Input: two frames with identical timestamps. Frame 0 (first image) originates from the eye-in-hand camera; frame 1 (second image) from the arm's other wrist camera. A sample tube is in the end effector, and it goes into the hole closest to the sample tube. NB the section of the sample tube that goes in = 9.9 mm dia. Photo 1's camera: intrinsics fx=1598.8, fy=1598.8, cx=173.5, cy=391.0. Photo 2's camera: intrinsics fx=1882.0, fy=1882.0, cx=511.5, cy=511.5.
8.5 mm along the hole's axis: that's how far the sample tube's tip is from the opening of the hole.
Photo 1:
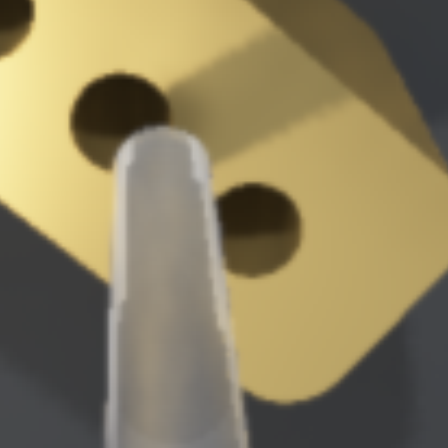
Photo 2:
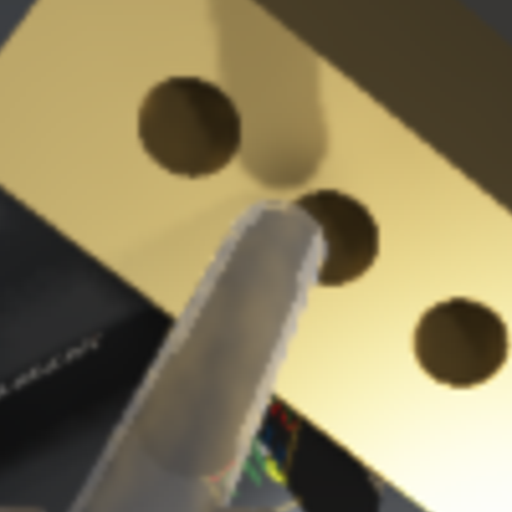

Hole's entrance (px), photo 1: (121, 123)
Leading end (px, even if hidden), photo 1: (162, 170)
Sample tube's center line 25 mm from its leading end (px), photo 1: (167, 270)
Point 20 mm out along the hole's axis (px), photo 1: (116, 183)
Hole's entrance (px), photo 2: (329, 238)
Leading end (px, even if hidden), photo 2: (277, 244)
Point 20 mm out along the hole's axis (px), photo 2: (308, 308)
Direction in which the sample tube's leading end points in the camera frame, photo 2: [0.03, -0.43, 0.90]
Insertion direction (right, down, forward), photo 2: [0.01, -0.47, 0.88]
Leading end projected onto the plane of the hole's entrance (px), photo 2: (287, 216)
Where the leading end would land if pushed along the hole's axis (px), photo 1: (162, 145)
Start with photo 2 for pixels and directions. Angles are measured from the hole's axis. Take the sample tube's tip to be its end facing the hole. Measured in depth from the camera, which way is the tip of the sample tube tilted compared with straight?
Away from the camera
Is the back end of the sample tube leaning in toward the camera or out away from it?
toward
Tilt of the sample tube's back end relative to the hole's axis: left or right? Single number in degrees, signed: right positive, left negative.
-2
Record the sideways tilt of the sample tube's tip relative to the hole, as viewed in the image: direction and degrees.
Right, 2°
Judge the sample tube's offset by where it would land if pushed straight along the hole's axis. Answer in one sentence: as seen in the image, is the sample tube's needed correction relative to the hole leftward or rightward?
Its needed correction is rightward.
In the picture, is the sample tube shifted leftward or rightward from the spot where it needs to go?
It's shifted leftward.
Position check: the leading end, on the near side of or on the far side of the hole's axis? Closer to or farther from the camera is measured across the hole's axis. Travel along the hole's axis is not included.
Near side
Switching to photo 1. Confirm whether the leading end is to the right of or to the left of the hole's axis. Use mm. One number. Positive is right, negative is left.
4.4
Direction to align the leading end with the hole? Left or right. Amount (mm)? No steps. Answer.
4.4 mm left
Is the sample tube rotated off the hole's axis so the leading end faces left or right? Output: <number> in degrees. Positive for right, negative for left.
-1
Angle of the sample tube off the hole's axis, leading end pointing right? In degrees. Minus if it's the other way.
-1
